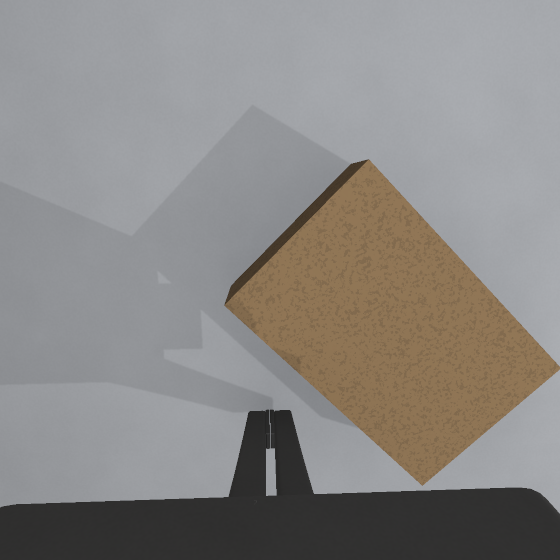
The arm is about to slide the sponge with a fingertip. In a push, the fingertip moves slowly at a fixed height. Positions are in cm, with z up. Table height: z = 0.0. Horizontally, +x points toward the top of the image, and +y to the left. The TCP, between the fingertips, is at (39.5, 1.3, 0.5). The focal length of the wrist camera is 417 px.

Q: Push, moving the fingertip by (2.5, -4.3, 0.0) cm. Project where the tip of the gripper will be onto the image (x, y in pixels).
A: (384, 355)

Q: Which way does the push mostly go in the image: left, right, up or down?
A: right

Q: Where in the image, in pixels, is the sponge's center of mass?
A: (386, 324)

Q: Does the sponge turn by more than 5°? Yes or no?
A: Yes
